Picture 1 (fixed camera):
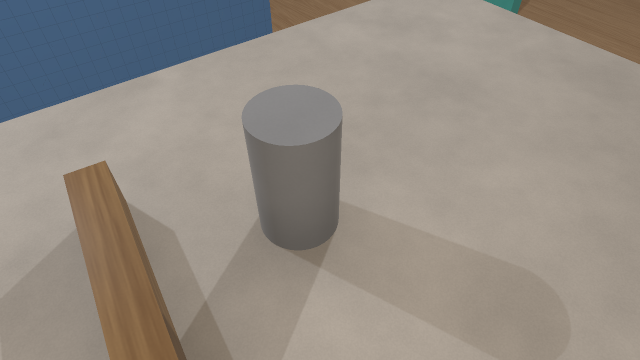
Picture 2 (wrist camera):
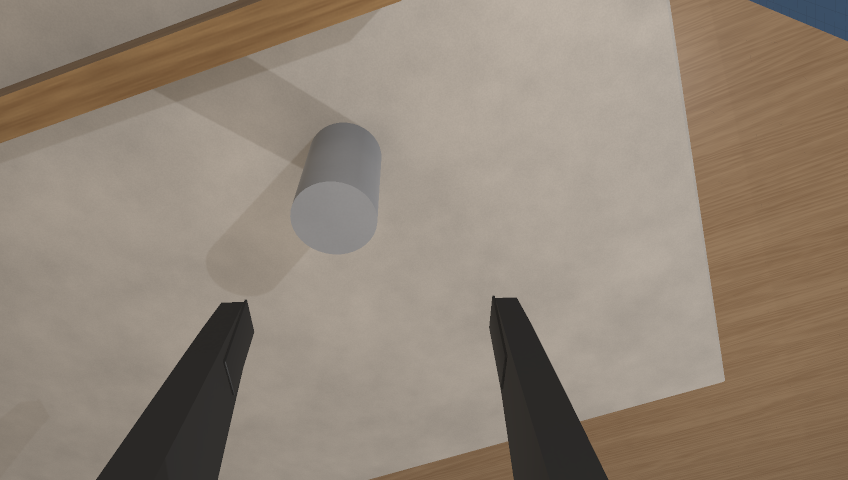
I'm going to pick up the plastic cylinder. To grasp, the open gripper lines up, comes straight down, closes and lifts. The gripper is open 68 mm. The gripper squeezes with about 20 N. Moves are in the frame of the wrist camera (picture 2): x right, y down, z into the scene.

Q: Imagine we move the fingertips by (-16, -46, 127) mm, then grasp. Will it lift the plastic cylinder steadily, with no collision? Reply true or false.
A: true
